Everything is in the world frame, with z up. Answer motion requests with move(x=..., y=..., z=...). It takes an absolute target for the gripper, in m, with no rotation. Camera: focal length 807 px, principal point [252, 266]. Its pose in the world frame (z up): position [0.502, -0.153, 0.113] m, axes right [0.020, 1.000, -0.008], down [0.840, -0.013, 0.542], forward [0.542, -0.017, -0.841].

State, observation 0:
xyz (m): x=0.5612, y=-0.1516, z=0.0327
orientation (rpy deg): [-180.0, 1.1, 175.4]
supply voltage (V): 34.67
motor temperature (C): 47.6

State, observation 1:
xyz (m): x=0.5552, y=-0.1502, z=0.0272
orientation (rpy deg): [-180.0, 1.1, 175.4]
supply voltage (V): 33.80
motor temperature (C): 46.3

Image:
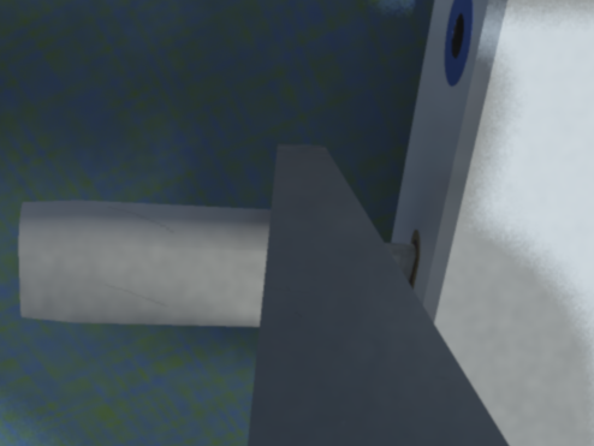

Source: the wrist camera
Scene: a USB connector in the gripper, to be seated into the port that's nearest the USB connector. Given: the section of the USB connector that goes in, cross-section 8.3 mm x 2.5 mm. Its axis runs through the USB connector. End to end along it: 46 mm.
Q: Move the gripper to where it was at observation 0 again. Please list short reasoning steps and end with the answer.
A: Now at x=0.5552, y=-0.1502, z=0.0272
Move by x=0.0060, y=-0.0014, z=0.0055
x: 0.5552 + 0.0060 = 0.5612
y: -0.1502 - 0.0014 = -0.1516
z: 0.0272 + 0.0055 = 0.0327
Answer: move(x=0.5612, y=-0.1516, z=0.0327)
